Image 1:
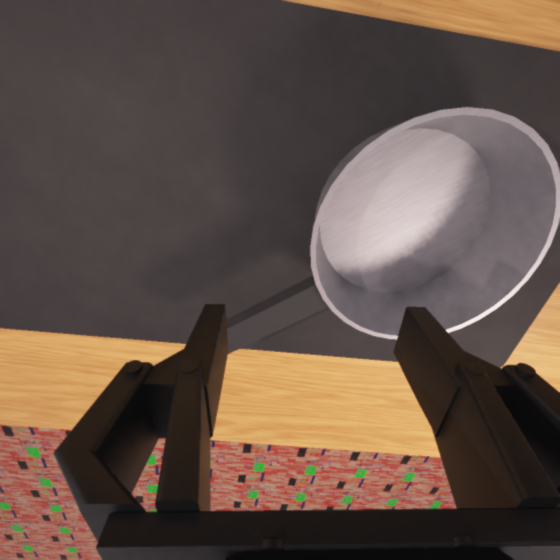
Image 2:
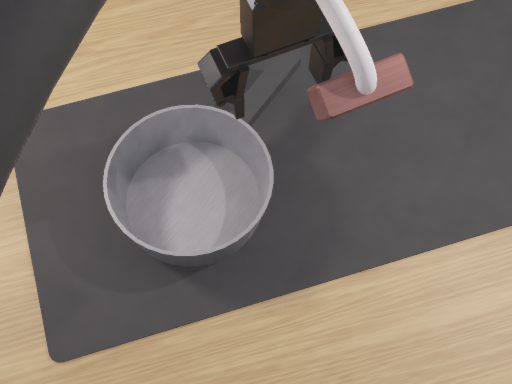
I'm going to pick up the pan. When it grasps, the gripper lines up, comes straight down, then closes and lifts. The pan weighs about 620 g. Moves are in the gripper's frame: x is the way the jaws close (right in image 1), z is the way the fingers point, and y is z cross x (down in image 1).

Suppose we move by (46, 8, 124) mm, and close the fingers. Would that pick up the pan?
No

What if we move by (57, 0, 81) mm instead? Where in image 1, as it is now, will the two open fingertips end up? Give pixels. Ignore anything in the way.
(333, 248) and (441, 250)

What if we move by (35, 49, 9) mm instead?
(305, 394) and (439, 395)
